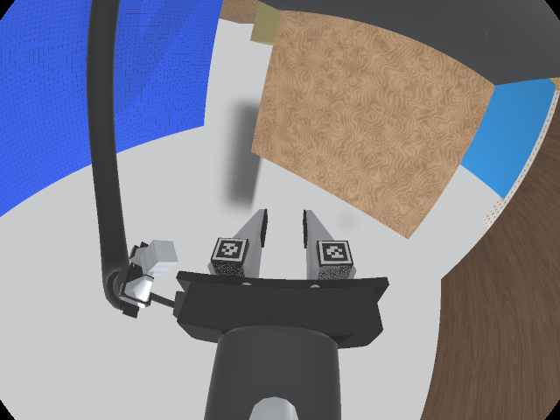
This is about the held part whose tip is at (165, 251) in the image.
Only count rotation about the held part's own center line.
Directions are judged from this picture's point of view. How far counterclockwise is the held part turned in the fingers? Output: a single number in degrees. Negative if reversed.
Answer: 25
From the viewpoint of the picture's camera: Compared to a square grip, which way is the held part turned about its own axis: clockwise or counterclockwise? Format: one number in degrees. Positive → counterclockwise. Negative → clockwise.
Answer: 25
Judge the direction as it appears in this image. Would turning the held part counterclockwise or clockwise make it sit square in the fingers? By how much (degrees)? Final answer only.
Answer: 25° clockwise
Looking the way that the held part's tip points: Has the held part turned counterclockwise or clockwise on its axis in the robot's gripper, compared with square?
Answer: Clockwise
